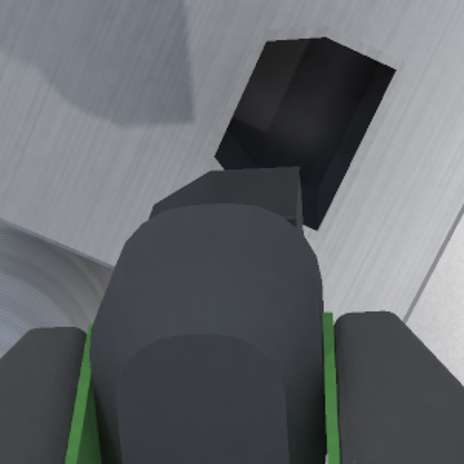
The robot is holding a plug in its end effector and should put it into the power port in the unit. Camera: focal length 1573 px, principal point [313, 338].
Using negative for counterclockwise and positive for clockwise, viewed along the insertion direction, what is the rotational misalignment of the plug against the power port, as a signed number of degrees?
-28°
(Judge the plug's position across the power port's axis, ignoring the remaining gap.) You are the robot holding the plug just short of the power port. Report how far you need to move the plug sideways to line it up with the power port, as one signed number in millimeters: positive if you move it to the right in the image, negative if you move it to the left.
+5.8 mm
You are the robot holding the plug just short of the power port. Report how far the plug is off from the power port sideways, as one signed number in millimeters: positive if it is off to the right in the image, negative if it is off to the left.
-5.8 mm
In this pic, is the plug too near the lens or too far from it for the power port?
Too far
